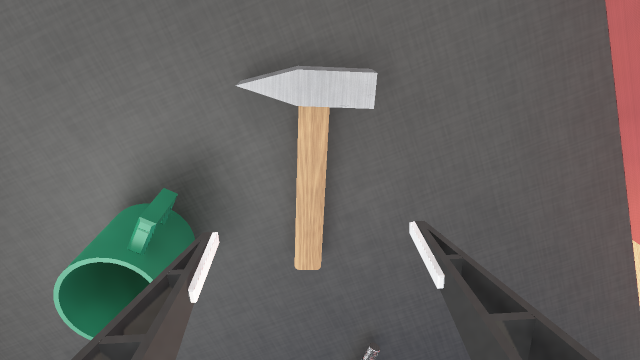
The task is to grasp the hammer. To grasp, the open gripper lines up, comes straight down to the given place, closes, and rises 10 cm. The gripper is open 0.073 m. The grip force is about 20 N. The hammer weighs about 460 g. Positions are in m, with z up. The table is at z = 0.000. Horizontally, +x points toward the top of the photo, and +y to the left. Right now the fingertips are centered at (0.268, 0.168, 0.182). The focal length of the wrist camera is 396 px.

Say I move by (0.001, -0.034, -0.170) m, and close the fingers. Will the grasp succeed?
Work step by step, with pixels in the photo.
Open fingertips: (306, 125) and (398, 120)
Their height above the table: 0.012 m
Way in: a finger hits the hammer at (305, 125).
Answer: No
